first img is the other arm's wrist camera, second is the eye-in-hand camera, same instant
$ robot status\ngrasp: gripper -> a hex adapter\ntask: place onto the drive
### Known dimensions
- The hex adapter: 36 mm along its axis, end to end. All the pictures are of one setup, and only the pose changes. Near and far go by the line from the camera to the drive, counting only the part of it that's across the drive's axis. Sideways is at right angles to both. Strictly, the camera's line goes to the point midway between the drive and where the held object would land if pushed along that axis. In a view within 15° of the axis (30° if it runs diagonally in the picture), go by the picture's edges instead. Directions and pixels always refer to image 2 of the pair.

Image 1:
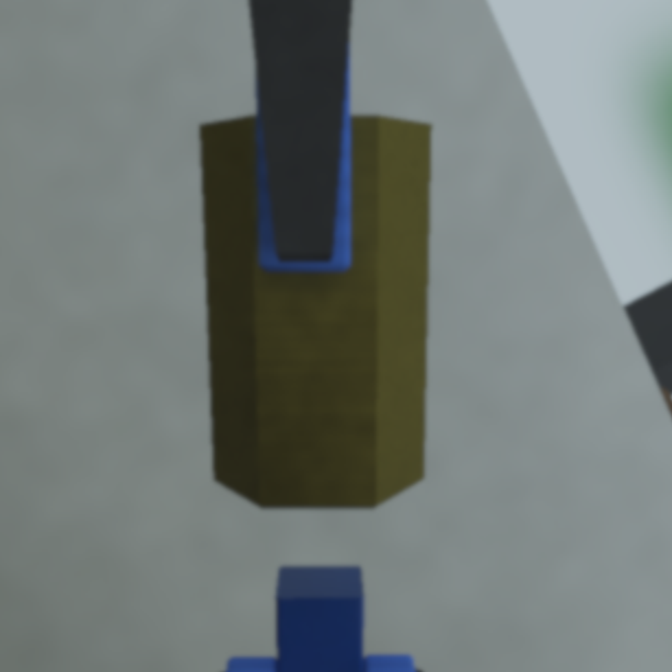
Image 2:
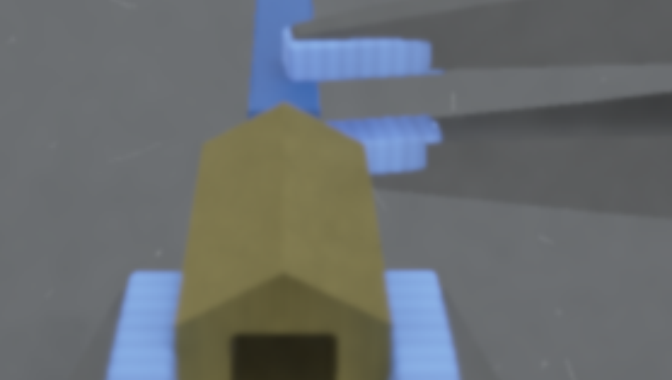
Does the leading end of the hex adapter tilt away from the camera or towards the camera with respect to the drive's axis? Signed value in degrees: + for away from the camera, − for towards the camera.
0.0
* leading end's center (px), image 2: [284, 184]
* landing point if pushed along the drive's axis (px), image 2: [284, 142]
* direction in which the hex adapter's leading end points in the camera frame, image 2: [-0.03, -0.39, 0.92]

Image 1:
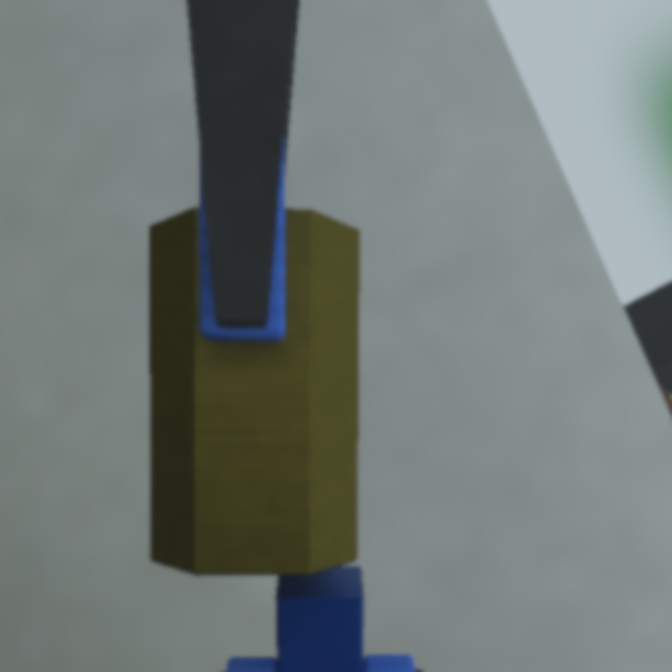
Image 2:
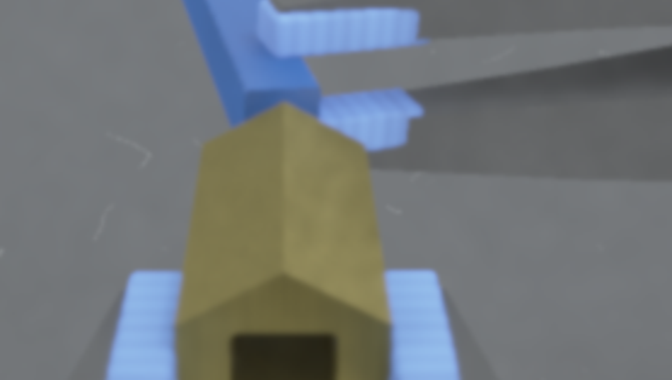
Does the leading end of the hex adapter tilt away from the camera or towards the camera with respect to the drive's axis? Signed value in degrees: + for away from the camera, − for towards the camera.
6.0
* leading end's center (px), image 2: [284, 184]
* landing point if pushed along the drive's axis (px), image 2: [279, 175]
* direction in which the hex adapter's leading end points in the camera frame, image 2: [-0.03, -0.39, 0.92]

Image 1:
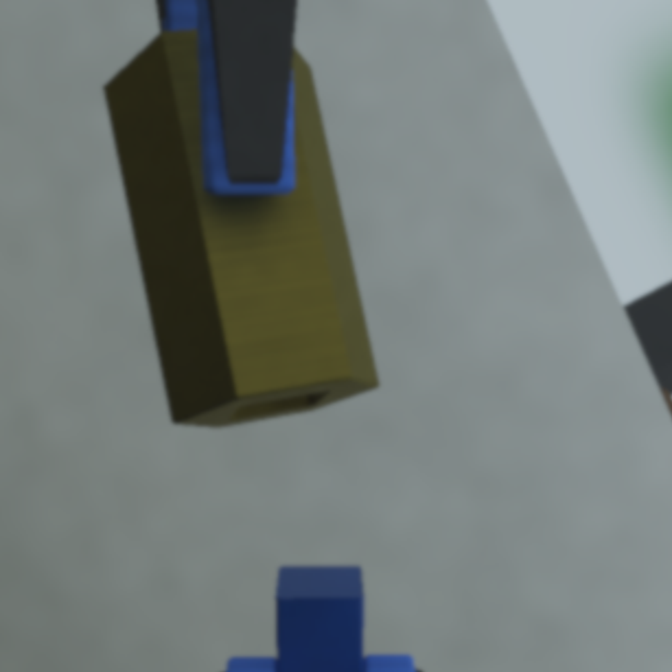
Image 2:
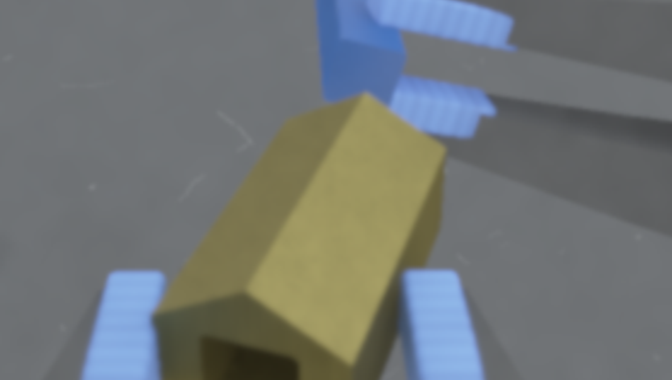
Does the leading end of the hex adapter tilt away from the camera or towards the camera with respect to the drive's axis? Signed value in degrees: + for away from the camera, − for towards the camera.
-3.3
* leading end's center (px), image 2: [364, 171]
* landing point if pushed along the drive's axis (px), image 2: [354, 103]
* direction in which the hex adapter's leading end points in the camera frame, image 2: [0.33, -0.46, 0.82]

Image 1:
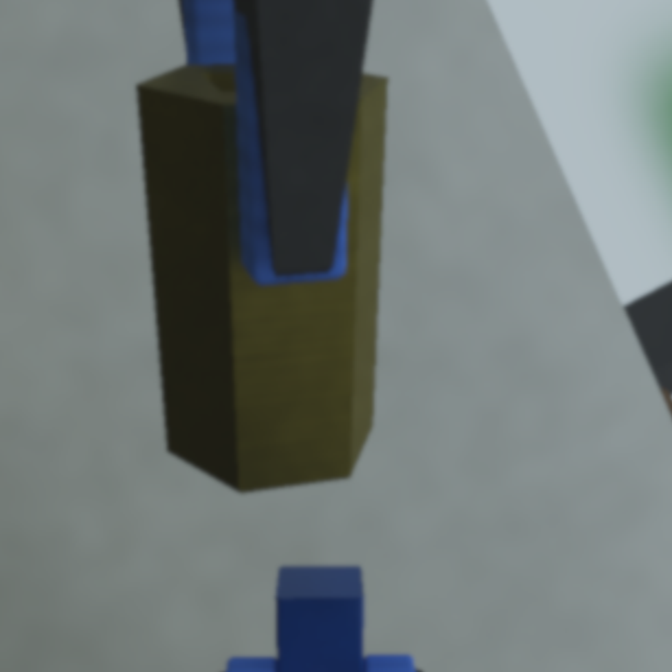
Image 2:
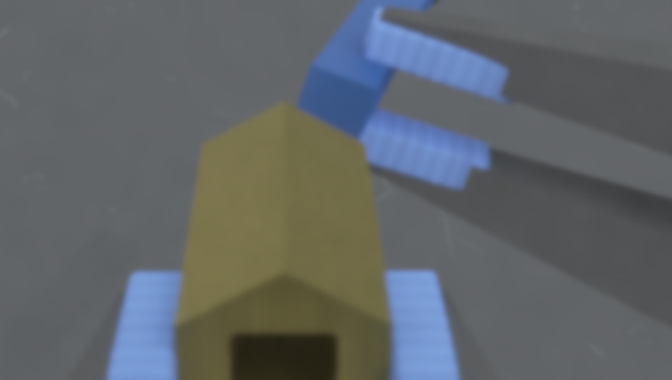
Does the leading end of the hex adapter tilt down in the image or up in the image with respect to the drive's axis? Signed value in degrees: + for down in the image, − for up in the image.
-3.5
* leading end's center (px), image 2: [284, 184]
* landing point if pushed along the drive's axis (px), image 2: [314, 135]
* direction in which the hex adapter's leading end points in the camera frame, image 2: [-0.03, -0.39, 0.92]

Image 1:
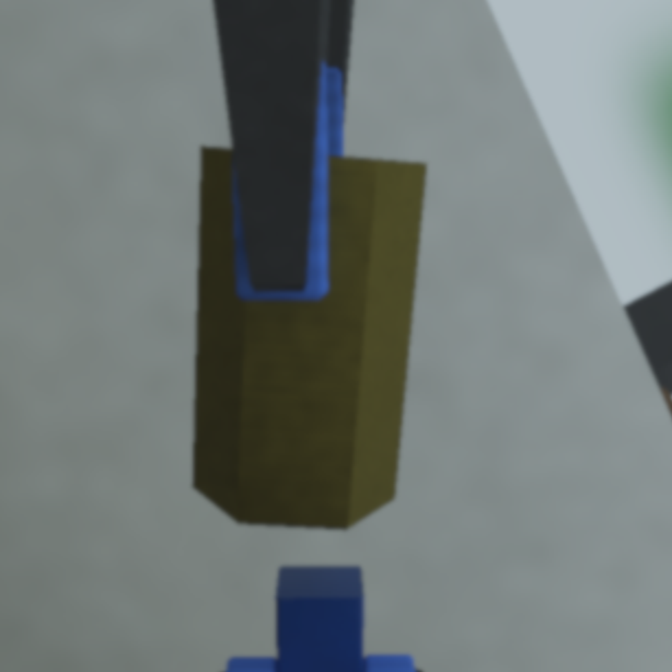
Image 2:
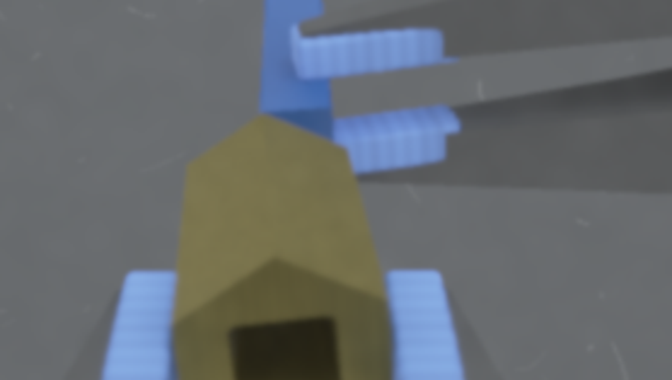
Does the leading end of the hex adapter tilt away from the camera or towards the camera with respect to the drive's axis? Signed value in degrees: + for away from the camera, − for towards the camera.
4.5
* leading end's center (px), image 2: [271, 197]
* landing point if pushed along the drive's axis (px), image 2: [272, 163]
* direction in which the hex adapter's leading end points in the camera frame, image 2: [-0.08, -0.31, 0.95]
